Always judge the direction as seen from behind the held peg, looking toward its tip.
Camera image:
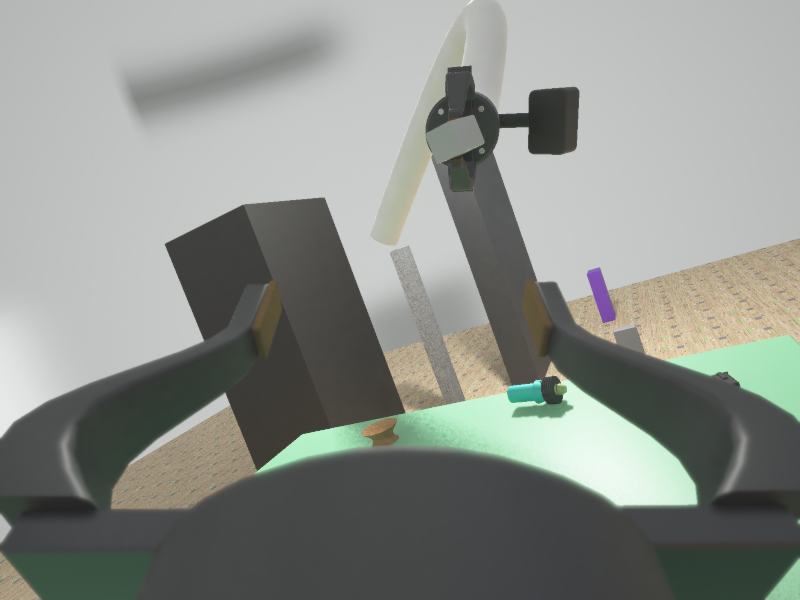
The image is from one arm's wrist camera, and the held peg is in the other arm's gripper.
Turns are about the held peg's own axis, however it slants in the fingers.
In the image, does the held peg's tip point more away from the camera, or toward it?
Toward

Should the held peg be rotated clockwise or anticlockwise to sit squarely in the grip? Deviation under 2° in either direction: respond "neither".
Anticlockwise
